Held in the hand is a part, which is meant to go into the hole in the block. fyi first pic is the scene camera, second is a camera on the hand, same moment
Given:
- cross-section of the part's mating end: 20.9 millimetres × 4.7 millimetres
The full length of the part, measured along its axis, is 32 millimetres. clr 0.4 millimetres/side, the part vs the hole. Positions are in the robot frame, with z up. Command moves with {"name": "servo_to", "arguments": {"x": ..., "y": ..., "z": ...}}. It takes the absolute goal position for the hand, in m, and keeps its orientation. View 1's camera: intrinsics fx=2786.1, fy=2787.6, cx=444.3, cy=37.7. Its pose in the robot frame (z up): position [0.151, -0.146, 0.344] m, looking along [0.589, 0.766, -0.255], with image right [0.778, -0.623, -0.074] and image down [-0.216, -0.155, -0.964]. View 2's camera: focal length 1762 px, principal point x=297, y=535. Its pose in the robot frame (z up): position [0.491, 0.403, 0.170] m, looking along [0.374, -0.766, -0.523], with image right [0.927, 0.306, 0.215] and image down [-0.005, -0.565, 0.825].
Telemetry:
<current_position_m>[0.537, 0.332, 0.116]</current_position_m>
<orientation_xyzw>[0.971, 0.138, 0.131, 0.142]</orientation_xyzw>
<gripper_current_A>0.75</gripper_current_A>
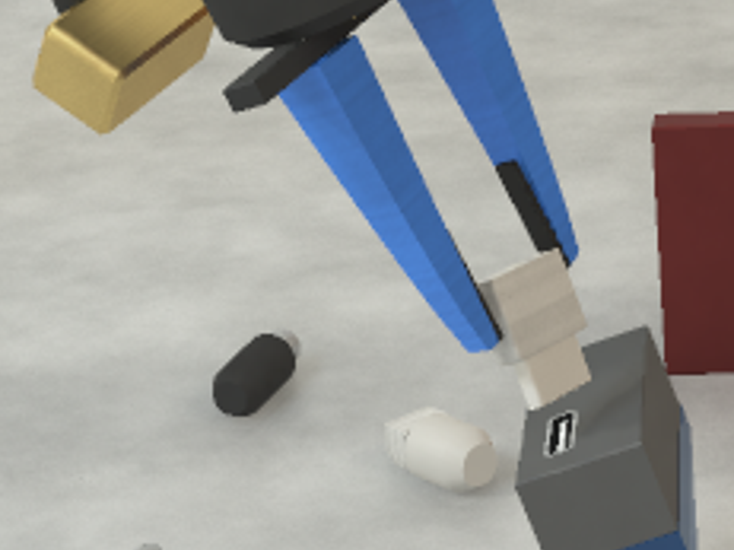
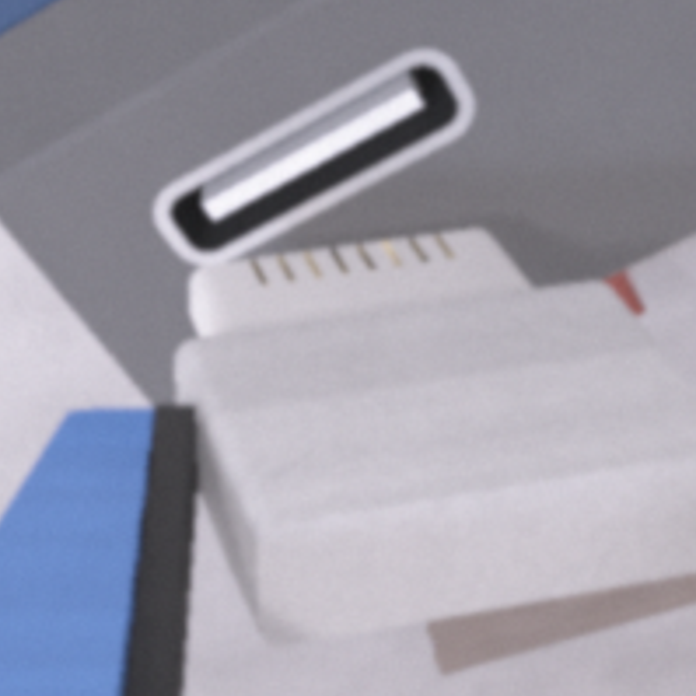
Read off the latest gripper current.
0.75 A

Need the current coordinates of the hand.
[0.537, 0.332, 0.116]
